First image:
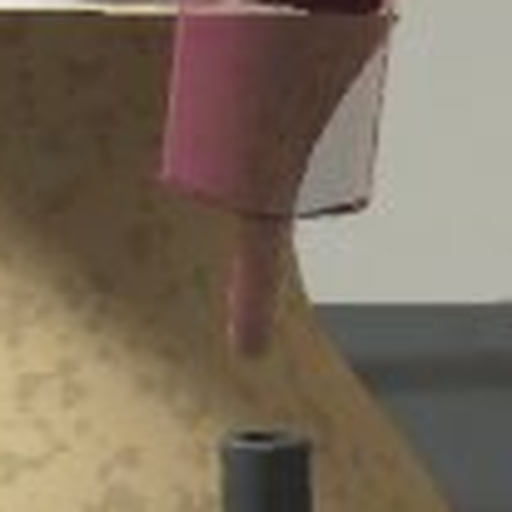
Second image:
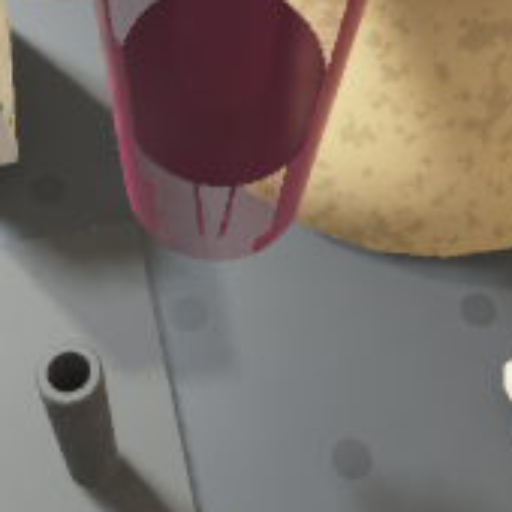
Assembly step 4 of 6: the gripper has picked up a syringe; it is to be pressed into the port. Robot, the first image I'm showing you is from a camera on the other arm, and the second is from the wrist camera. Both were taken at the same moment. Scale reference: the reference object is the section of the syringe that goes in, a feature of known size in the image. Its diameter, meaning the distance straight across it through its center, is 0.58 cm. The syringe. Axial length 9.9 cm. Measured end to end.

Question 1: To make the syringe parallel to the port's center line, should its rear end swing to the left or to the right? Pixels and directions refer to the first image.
Left
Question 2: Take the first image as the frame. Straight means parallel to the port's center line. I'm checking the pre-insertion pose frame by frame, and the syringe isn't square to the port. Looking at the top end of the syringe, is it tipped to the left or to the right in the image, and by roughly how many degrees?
To the right, about 7°
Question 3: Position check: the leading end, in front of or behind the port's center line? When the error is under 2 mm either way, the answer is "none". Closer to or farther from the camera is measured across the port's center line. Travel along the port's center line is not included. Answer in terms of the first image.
Behind
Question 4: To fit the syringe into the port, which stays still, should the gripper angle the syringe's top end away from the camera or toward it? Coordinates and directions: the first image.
Angle the top end 8 degrees away from the camera.
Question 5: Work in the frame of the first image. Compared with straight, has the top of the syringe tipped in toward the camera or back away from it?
It has tipped 8 degrees in toward the camera.
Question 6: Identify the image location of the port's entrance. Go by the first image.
(265, 436)
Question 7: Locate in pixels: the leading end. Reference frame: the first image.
(248, 349)
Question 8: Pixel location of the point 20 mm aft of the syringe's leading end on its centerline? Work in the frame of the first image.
(267, 182)
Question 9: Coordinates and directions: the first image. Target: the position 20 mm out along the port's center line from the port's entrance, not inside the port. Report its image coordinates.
(262, 247)
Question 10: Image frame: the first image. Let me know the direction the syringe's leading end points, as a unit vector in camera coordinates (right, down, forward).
[-0.16, 0.93, 0.33]
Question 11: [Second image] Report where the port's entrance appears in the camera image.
(68, 371)
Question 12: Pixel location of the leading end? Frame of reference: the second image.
(212, 224)
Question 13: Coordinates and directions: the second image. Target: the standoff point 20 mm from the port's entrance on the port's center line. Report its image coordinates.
(52, 312)
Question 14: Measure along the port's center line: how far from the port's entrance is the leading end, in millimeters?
5.0 mm
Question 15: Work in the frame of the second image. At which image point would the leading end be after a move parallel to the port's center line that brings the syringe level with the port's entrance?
(211, 241)
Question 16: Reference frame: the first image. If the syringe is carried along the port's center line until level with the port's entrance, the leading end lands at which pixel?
(248, 392)
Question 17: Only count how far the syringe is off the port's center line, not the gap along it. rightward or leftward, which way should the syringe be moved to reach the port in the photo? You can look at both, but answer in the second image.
leftward
